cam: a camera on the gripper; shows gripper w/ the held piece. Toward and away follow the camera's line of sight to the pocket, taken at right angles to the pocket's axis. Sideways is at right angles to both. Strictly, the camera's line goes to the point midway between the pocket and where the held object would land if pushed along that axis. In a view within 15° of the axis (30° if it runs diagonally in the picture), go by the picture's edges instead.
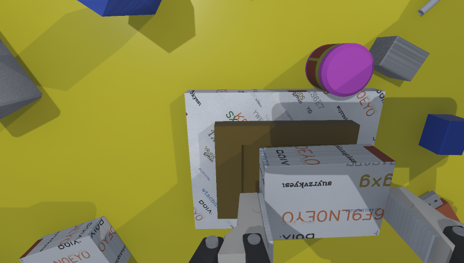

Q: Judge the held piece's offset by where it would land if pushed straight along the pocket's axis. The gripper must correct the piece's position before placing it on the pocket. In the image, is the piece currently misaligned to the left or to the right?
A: To the right

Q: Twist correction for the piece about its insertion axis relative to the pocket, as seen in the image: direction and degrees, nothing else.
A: clockwise 1.6°

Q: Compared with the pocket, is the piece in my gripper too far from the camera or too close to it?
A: It's too close to the camera.

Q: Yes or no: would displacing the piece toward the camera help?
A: No

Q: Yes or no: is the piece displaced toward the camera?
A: Yes
